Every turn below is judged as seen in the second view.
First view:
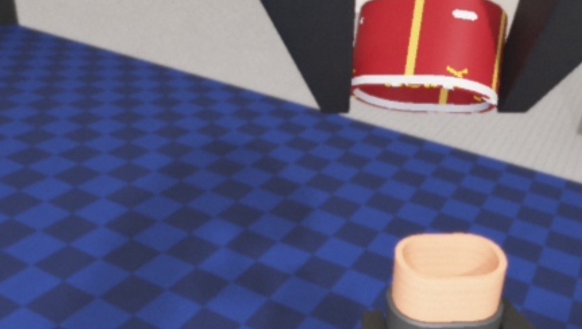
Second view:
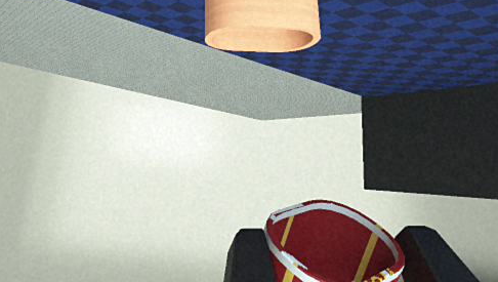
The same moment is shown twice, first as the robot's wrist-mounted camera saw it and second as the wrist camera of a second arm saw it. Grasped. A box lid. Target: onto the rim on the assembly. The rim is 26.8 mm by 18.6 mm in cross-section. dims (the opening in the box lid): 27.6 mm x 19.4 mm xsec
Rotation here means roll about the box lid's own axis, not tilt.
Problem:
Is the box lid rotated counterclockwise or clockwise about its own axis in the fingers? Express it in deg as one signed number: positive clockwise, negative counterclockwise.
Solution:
-29
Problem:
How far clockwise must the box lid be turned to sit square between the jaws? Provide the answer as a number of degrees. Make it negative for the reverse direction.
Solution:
29
